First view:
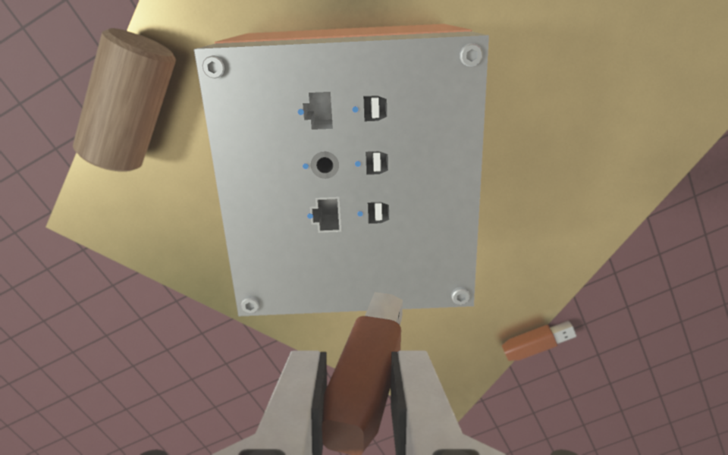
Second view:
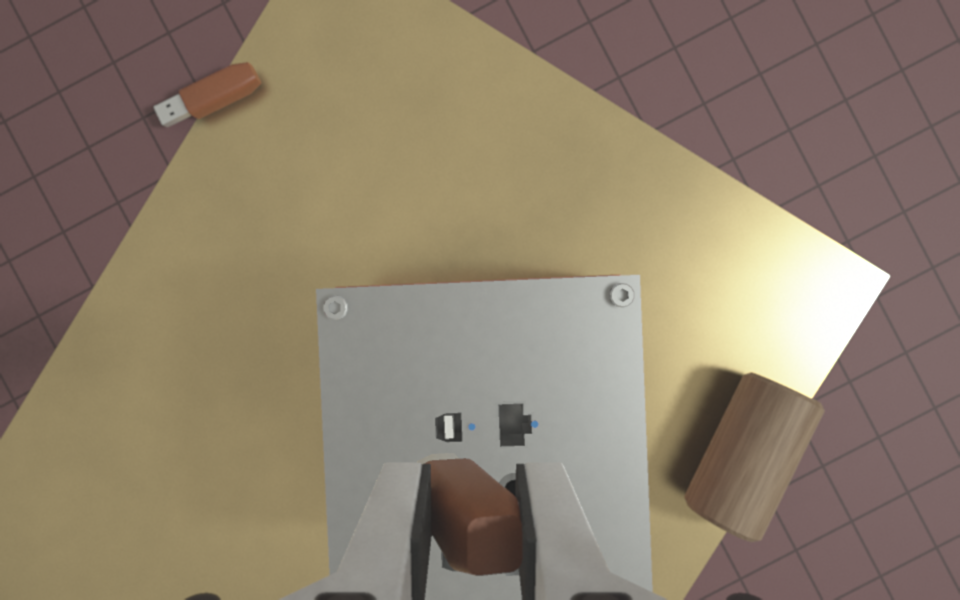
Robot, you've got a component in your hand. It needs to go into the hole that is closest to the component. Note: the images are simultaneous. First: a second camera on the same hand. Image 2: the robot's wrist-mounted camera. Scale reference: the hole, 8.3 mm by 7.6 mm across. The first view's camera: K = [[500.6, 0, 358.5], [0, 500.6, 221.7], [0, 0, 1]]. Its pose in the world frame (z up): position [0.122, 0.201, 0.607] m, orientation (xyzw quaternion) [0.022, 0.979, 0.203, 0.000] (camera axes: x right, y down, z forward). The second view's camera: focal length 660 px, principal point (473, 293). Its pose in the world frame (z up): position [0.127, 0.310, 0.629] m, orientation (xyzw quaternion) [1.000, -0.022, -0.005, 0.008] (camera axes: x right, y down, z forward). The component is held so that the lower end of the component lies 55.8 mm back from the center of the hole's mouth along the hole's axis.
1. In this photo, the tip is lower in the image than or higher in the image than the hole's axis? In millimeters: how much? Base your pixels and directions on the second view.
Higher, 3 mm

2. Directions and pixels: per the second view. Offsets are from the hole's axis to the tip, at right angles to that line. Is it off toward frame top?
Yes

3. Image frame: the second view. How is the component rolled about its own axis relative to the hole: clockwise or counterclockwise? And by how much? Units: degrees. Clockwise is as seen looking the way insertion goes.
Clockwise, 3°

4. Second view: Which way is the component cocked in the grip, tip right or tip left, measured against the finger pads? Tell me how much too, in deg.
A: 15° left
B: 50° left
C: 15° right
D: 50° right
A

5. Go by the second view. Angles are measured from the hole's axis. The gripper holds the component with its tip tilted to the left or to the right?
The tip is tilted to the left.

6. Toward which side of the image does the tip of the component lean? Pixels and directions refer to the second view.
Left

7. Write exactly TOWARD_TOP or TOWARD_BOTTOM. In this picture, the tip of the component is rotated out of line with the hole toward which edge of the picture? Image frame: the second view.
TOWARD_BOTTOM

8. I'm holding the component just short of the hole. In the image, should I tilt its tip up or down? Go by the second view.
Up
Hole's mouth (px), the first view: (378, 212)
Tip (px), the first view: (388, 306)
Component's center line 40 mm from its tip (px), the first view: (346, 428)
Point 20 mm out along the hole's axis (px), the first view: (381, 236)
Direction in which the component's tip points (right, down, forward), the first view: [0.25, -0.43, 0.87]
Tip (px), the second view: (435, 473)
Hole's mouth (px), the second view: (448, 427)
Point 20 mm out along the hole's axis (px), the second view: (445, 444)
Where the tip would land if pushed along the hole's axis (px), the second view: (448, 416)
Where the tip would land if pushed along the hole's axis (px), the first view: (378, 220)

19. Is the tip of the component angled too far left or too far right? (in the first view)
Too far right

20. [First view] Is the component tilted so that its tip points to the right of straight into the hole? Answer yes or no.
yes
